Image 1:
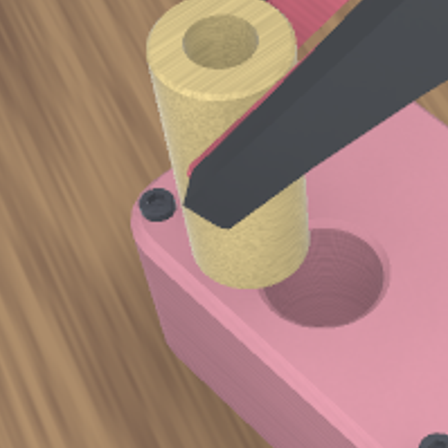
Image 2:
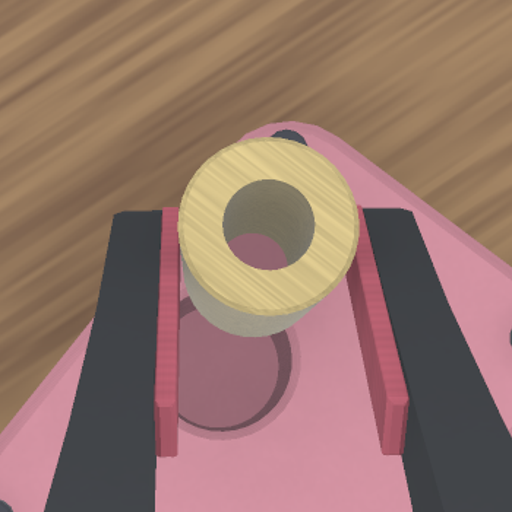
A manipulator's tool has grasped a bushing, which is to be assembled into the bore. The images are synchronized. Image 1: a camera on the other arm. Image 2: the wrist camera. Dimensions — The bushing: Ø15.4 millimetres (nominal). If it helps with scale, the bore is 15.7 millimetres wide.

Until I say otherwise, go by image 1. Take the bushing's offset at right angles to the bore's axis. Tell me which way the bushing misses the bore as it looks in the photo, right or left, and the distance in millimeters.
Left, 8.9 millimeters
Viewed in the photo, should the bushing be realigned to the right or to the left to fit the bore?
Right
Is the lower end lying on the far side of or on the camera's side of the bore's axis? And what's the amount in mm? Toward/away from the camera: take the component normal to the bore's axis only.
far side, 5.9 mm
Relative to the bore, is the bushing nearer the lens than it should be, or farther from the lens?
Farther
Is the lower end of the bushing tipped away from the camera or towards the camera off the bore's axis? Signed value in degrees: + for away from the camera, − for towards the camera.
0
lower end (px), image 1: (250, 241)
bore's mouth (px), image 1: (322, 271)
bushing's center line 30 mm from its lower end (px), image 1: (221, 50)
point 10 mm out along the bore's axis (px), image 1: (320, 219)
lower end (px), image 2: (252, 267)
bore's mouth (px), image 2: (220, 358)
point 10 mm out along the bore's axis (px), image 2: (222, 354)
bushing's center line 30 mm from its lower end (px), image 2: (268, 226)
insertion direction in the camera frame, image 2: [0.01, 0.16, 0.99]
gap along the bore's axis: 0.2 mm
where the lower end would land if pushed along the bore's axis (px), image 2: (252, 268)
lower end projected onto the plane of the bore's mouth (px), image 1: (250, 241)
